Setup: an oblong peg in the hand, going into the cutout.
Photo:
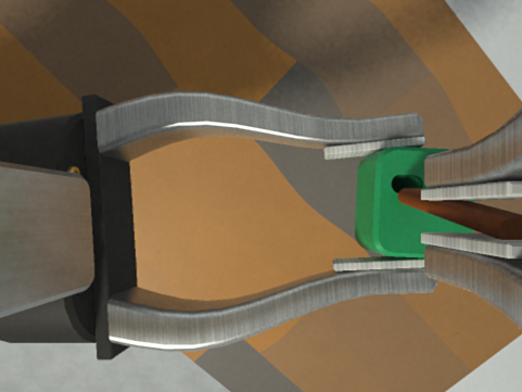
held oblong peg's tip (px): (412, 196)
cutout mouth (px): (407, 184)
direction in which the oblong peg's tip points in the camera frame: [-0.01, -0.16, 0.99]
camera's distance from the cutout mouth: 12.7 cm
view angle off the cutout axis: 25°
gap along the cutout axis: 3.2 mm
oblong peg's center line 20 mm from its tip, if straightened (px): (453, 193)
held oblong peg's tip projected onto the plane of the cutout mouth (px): (407, 196)

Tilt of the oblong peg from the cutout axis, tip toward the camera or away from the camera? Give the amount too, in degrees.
1° away

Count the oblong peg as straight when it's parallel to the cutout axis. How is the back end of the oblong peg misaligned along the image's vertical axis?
Tilted down

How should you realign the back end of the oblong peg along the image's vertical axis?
Tilt it up

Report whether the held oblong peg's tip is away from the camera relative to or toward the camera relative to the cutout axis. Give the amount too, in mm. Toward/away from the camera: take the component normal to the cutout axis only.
0.4 mm toward

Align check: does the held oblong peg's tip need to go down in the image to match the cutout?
no

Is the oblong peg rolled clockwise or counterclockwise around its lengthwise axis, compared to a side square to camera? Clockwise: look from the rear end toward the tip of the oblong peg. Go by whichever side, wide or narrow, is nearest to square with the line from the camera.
counterclockwise

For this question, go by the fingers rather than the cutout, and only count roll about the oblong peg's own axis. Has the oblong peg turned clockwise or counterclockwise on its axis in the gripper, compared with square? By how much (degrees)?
0°
